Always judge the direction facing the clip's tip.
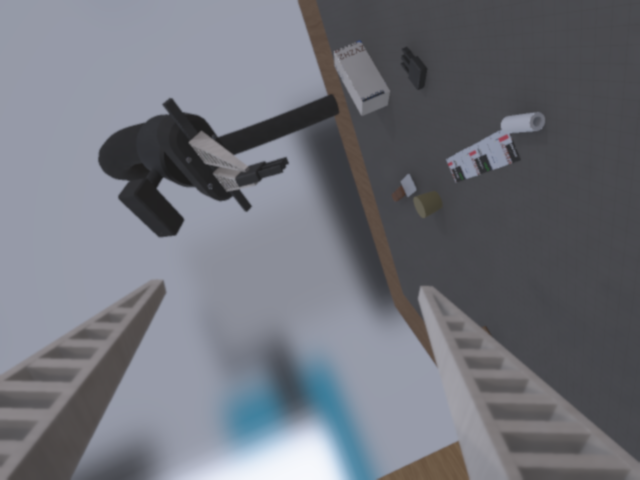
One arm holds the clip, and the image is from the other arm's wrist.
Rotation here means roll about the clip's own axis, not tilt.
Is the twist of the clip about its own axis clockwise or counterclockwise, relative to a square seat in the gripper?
clockwise

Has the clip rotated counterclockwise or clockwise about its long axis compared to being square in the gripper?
clockwise
